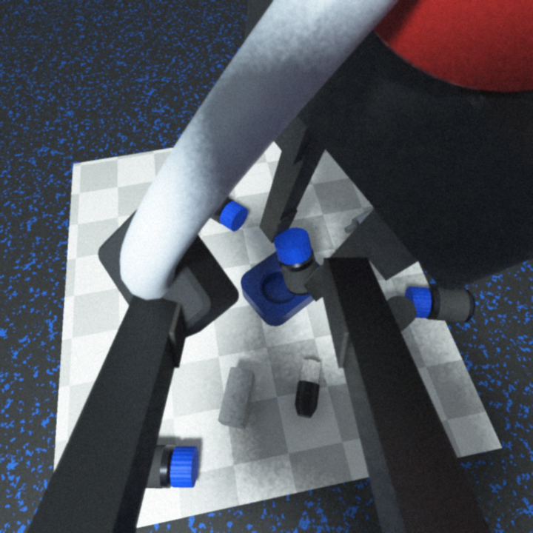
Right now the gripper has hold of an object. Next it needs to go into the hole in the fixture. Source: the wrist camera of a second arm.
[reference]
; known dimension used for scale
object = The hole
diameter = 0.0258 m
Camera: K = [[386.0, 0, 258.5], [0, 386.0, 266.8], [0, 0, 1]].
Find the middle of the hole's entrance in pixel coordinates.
(279, 285)
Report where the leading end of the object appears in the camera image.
(303, 285)
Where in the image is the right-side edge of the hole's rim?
(296, 287)
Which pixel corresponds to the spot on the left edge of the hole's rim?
(262, 284)
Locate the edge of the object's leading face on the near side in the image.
(302, 295)
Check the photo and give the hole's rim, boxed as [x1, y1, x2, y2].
[261, 270, 296, 301]
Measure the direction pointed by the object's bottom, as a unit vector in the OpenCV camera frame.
[0.27, 0.72, 0.64]
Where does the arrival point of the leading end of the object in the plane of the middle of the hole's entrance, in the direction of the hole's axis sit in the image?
(302, 294)
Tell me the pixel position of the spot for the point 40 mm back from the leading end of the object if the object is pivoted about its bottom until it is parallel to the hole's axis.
(308, 255)
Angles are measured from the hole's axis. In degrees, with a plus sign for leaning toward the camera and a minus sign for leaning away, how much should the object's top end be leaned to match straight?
+18°
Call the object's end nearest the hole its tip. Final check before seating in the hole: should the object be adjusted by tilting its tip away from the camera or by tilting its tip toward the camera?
It should be adjusted by tilting its tip 18° away from the camera.
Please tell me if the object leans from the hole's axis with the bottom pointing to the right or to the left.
right
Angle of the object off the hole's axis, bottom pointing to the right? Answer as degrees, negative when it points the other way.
+16
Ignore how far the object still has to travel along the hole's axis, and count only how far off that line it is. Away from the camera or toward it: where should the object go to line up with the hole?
Away from it
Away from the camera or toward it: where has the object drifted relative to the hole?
Toward it
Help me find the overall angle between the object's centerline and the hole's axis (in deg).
23 degrees
